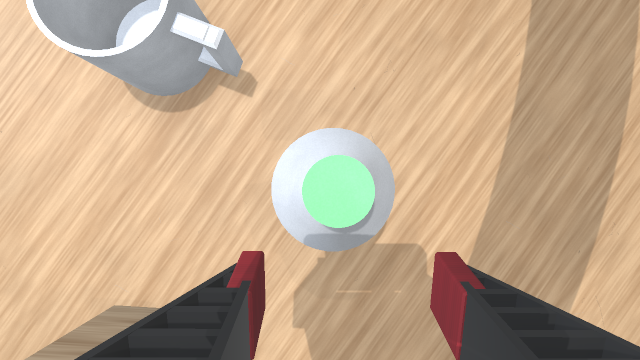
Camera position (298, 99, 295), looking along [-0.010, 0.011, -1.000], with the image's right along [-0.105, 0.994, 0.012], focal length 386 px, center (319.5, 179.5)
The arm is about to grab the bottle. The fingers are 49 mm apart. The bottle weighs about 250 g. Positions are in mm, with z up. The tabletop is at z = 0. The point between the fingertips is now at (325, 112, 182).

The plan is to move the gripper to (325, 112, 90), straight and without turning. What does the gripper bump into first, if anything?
The bottle
